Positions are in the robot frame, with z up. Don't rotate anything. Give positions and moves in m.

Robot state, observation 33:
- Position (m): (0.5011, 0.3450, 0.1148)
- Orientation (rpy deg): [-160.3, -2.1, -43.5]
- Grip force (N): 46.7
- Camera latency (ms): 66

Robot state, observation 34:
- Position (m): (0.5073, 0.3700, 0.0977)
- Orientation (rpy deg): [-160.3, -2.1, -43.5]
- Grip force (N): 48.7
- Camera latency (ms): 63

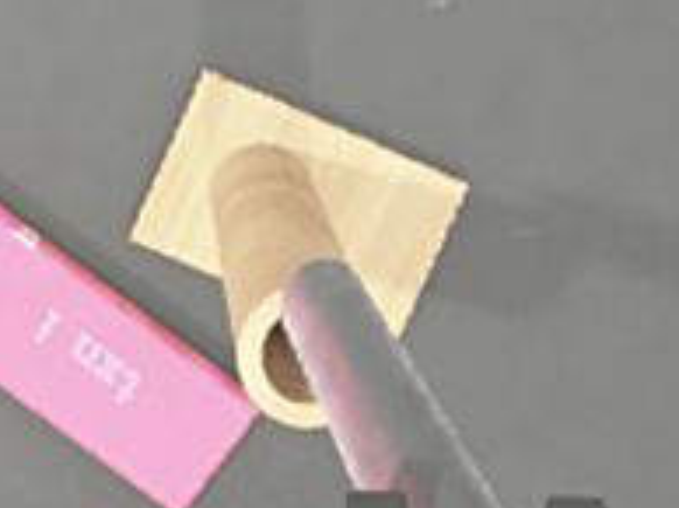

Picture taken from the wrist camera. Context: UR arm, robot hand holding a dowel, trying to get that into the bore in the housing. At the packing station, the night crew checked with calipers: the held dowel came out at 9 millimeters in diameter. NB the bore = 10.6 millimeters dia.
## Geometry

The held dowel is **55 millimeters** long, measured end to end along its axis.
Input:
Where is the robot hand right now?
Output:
(0.5073, 0.3700, 0.0977)
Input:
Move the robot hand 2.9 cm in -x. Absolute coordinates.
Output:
(0.4783, 0.3700, 0.0977)
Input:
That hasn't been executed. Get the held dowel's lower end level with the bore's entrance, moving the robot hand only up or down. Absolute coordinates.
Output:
(0.5073, 0.3700, 0.0944)
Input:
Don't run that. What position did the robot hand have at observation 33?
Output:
(0.5011, 0.3450, 0.1148)
